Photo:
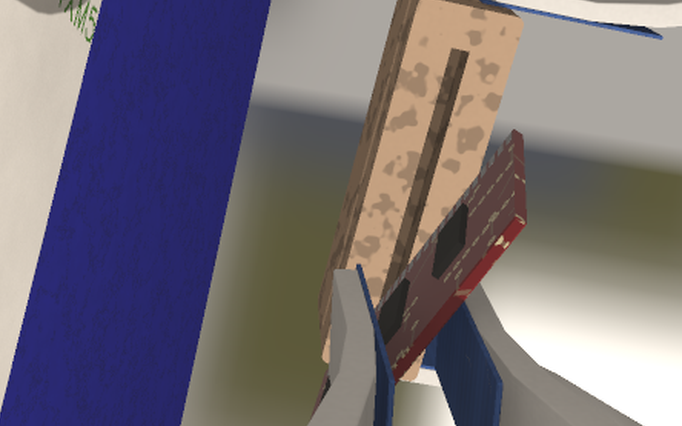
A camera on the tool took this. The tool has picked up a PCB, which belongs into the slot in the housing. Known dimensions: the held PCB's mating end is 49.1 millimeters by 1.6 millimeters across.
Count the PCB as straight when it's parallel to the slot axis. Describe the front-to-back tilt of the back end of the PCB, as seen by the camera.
Leaning toward the camera
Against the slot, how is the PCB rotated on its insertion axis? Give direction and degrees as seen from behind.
Clockwise 19°
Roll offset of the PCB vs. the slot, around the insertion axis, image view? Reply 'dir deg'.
cw 19
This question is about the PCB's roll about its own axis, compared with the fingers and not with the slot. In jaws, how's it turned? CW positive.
+31°
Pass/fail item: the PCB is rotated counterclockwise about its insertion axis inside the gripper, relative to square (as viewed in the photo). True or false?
False
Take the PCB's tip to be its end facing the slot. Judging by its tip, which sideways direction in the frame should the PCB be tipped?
Left
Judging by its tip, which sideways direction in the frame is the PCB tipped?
Right
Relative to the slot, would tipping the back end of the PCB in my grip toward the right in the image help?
Yes
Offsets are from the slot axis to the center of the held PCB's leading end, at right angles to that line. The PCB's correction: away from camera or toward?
Toward the camera.
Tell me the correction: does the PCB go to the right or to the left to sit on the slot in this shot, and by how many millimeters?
To the right, 2.6 millimeters
